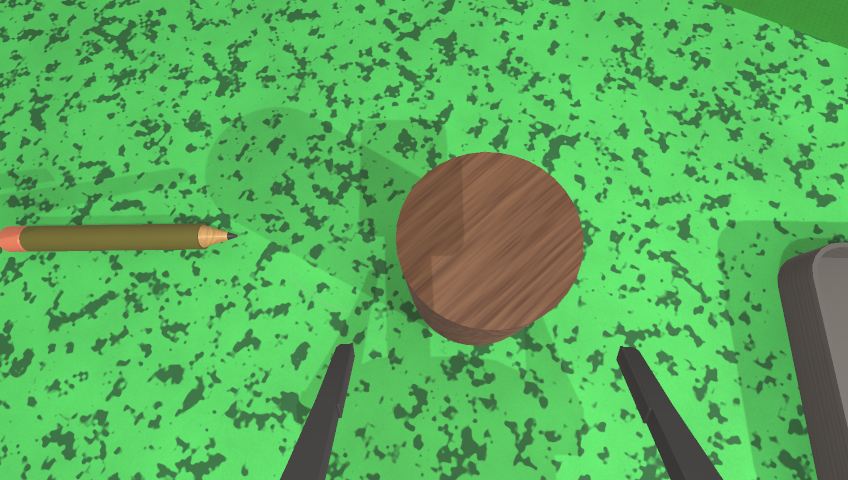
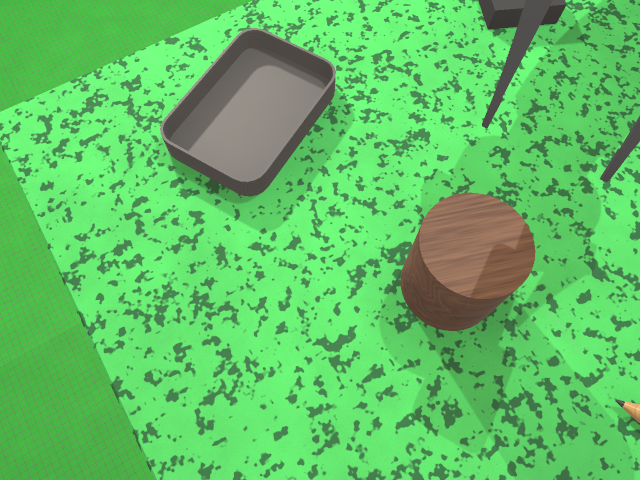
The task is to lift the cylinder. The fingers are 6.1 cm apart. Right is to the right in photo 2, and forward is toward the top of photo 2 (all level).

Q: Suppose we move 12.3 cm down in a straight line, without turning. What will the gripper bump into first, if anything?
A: The table
